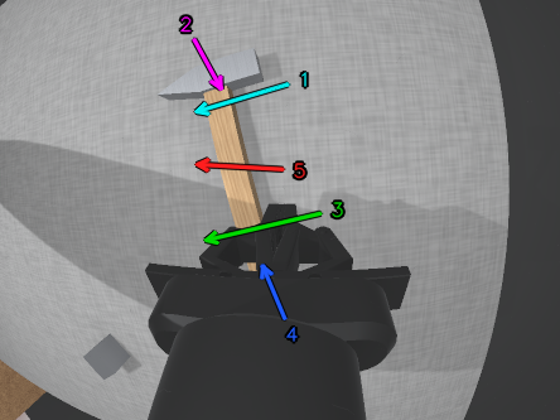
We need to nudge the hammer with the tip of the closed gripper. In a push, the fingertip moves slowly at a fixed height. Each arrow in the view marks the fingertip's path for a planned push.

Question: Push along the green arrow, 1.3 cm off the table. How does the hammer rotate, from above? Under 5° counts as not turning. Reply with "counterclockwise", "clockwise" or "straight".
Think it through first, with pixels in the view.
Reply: The push goes from (320, 213) to (206, 240).
In the view, it goes mostly left.
The center of mass is at (220, 88).
The push's line passes below the center of mass.
Pushing left, below the center of mass, turns it clockwise.
Answer: clockwise
